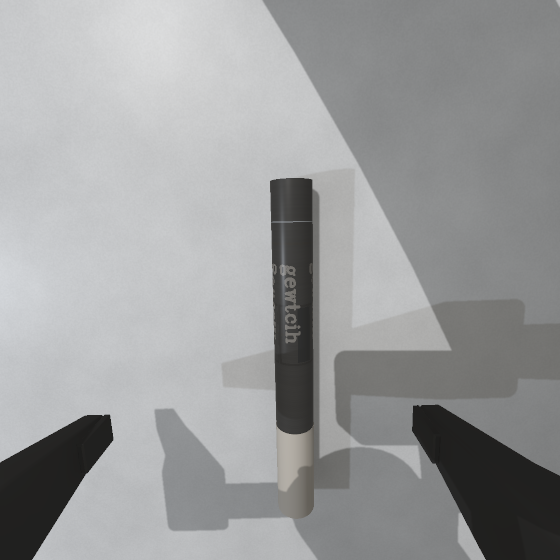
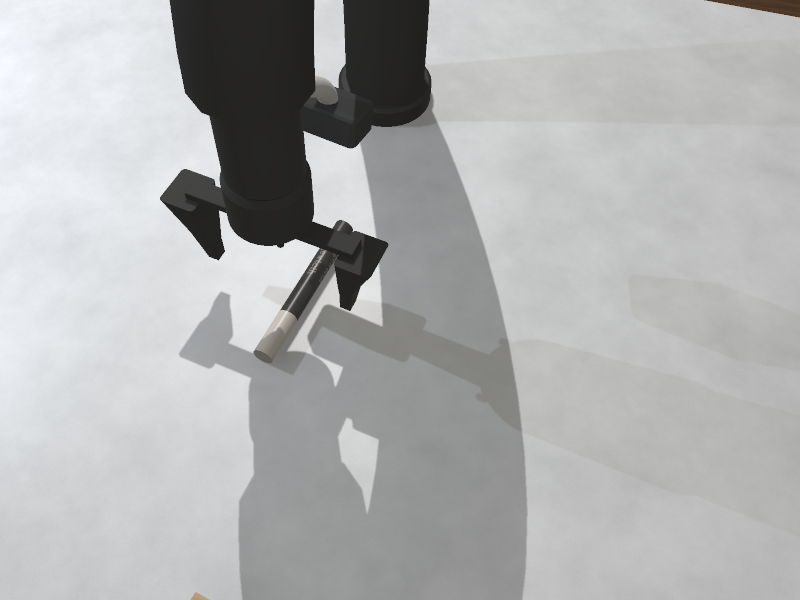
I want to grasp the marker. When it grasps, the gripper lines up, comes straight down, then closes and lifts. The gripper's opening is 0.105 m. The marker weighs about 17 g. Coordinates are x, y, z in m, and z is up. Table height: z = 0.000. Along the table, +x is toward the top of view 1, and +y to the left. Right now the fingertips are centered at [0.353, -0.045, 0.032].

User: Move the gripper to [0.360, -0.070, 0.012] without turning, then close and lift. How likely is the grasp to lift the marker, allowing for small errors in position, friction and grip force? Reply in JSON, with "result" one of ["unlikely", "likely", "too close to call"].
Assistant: {"result": "too close to call"}
